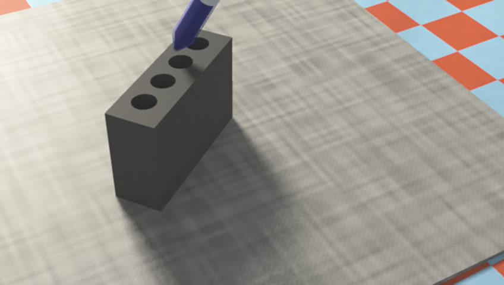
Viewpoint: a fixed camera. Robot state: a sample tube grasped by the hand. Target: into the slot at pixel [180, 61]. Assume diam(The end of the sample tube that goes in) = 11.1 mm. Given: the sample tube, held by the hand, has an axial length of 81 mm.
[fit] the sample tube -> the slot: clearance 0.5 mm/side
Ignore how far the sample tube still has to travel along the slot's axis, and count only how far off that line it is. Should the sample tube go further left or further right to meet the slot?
right
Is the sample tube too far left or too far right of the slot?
left
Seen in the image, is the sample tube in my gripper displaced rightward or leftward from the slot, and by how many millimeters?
Leftward, 2 mm
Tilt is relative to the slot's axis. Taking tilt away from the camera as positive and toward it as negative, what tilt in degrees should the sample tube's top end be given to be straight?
+17°
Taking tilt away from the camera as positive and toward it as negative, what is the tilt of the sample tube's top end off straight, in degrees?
-17°
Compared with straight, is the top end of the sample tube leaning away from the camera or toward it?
Toward
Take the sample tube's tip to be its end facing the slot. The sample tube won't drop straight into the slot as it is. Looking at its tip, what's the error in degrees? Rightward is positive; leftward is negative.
-24°
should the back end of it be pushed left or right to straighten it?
left
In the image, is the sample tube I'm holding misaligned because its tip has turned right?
No
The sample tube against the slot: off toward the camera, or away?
away
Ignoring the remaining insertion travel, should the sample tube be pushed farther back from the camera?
No.
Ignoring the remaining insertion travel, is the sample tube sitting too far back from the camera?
Yes.
